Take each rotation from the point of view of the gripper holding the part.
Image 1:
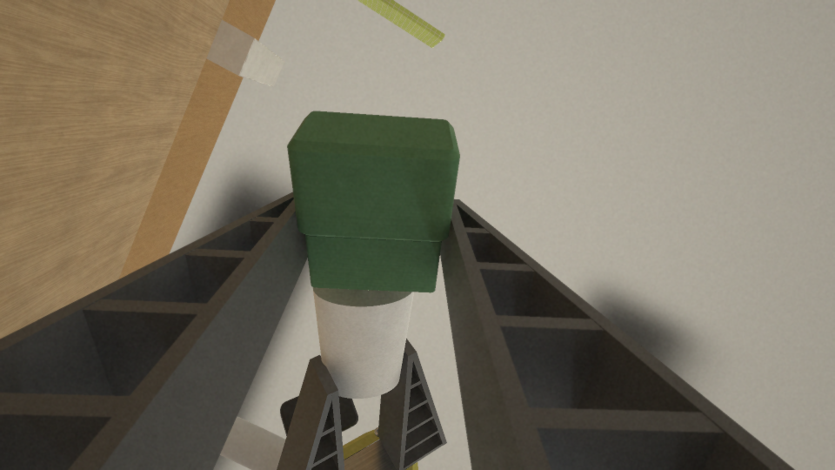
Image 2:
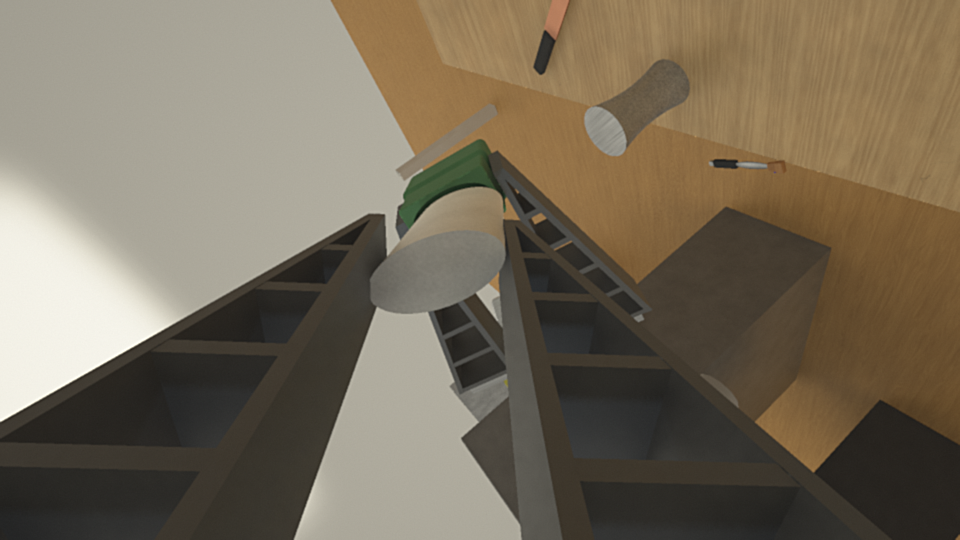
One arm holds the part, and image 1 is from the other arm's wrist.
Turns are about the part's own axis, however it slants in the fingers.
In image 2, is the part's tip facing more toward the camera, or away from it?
away
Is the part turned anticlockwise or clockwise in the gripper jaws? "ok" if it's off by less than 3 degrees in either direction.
anticlockwise
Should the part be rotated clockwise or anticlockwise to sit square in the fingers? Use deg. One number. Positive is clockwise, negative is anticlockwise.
25
